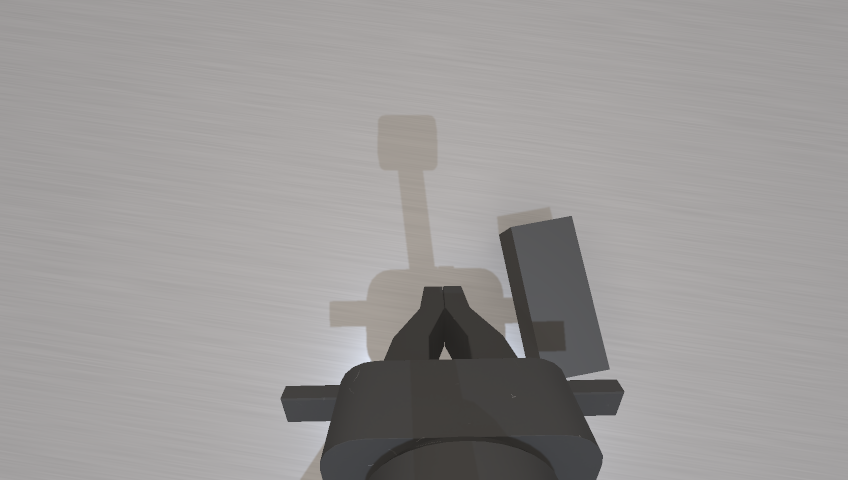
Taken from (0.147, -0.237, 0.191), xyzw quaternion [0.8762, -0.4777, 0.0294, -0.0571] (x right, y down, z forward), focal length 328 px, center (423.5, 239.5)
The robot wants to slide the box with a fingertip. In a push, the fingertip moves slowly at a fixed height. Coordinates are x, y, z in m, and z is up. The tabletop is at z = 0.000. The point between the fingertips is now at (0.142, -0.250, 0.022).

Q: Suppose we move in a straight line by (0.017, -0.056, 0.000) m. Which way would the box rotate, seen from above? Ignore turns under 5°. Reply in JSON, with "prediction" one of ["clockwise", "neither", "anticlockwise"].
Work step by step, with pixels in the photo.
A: The push goes from (442, 305) to (555, 337).
In the photo, it goes mostly right.
The center of mass is at (548, 295). Projected to the push's height, it's at (555, 295).
The push's line passes below the center of mass.
Pushing right, below the center of mass, turns it counterclockwise.
Answer: {"prediction": "anticlockwise"}

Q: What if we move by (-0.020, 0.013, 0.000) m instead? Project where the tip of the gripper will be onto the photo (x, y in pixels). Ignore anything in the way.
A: (399, 326)
